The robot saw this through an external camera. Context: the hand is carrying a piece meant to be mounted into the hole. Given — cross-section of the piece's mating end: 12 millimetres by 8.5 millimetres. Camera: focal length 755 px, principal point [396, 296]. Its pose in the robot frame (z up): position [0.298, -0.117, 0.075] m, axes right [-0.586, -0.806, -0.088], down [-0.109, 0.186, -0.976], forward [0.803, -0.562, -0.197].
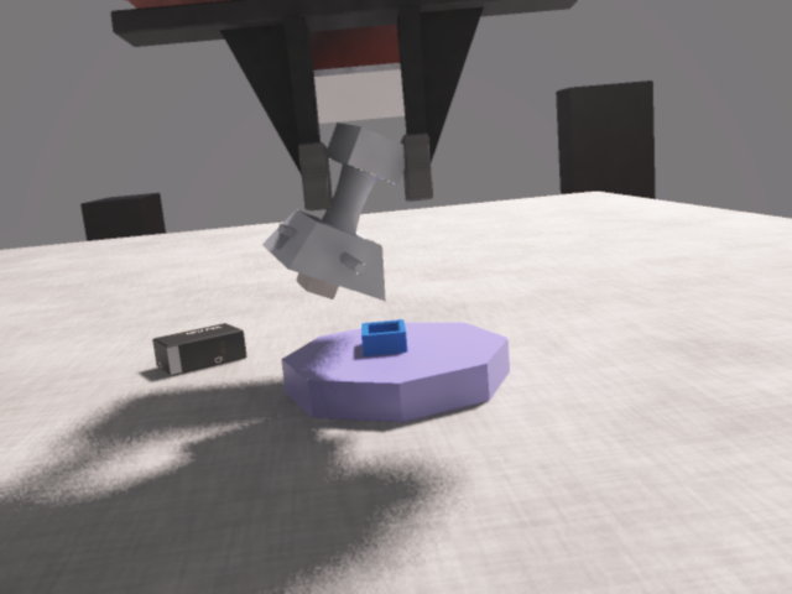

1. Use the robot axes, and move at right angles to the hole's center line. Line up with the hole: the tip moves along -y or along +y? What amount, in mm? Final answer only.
29 mm -y

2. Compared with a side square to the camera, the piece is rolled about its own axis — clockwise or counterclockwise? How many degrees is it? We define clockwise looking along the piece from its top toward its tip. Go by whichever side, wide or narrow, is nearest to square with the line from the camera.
19.9° counterclockwise

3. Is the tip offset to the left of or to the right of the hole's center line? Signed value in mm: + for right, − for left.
-19

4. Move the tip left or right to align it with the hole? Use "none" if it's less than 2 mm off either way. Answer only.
Right

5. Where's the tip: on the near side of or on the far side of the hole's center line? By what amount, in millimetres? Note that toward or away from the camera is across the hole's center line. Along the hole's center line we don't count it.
24 mm to the near side

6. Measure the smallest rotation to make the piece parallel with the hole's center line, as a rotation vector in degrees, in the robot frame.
[-24, 12, 0]

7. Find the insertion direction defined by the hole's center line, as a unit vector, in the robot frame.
[0.00, 0.00, -1.00]

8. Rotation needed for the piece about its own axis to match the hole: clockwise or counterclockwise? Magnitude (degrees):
20.7° clockwise

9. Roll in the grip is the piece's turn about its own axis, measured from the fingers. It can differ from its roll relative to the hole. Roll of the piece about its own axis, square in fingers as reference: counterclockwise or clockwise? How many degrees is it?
21.5° counterclockwise

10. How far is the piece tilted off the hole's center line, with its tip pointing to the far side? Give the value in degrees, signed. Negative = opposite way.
-2.2

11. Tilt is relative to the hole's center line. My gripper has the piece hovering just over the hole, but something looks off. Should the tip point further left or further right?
Further right.

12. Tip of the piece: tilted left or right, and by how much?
Left by 26.7°
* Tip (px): [314, 290]
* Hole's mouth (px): [383, 327]
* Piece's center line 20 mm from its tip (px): [339, 224]
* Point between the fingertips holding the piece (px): [369, 205]
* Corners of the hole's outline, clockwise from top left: [367, 323], [397, 321], [399, 330], [367, 333]
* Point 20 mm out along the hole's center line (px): [377, 265]
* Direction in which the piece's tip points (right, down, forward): [-0.37, 0.92, 0.11]
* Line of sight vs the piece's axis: 81.6°
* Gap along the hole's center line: 18 mm
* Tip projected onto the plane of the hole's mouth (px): [321, 353]
